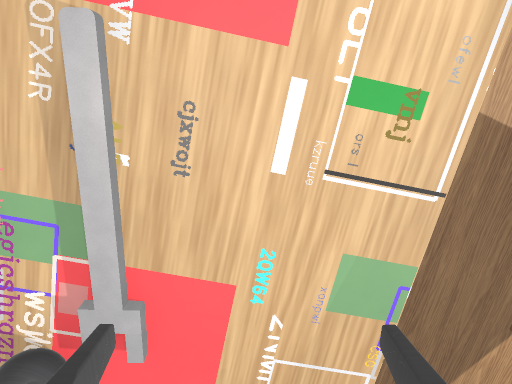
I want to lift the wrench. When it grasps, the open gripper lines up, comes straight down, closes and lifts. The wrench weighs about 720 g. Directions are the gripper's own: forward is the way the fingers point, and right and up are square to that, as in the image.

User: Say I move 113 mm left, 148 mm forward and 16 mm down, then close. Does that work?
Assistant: Yes.

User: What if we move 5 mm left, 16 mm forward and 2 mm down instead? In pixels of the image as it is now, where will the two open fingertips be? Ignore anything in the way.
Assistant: (117, 309) and (352, 309)

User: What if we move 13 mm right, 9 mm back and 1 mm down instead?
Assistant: (146, 355) and (431, 356)

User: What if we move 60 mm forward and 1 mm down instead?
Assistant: (159, 254) and (339, 255)

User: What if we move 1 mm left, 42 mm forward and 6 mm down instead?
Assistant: (148, 281) and (345, 282)
